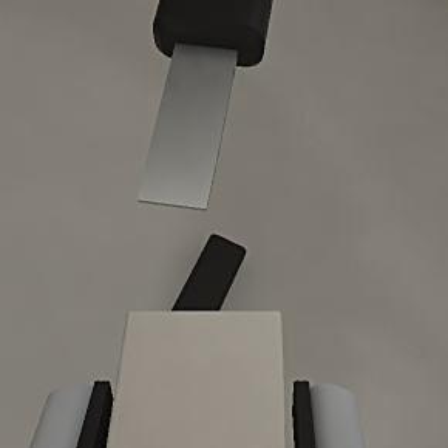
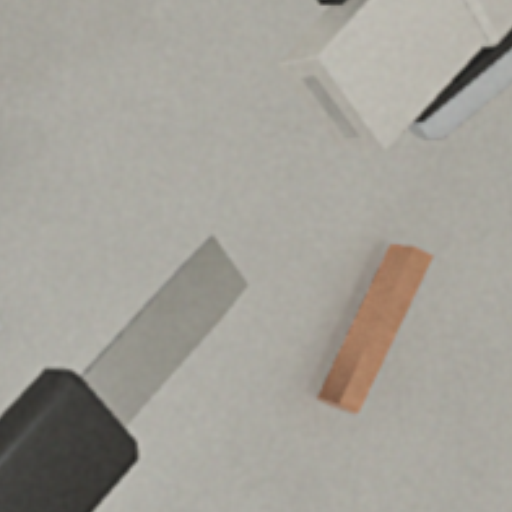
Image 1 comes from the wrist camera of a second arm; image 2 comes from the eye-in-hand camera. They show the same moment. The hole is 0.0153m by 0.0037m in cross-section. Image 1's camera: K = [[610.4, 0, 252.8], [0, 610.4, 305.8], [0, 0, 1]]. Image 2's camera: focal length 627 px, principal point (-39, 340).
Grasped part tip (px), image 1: (172, 205)
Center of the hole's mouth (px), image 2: (330, 107)
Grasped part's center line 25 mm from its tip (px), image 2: (147, 352)
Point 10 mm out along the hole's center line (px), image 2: (291, 151)
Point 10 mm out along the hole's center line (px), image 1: (209, 279)
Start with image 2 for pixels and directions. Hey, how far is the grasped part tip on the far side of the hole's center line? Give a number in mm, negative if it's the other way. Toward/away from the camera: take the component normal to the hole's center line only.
+6.7
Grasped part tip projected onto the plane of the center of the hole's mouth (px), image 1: (156, 341)
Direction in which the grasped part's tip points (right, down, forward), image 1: [-0.14, 0.91, -0.39]
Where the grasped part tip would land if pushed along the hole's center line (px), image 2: (341, 139)
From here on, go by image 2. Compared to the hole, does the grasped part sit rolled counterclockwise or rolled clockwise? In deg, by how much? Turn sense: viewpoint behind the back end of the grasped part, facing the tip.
2 degrees counterclockwise
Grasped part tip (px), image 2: (230, 260)
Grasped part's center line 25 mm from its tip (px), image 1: (195, 100)
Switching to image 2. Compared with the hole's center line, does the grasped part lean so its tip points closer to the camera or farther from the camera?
Farther
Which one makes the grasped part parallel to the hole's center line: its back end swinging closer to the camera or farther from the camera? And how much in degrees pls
15 degrees farther
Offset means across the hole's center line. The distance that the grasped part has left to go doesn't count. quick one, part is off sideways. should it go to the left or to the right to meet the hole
to the left
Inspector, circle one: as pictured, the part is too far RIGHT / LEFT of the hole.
Right
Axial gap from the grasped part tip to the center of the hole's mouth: 30.1 mm
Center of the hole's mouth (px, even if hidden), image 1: (206, 330)
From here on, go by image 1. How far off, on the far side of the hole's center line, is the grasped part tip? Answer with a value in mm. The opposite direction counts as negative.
+4.1
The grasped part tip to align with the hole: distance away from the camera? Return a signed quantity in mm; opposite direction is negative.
-4.1
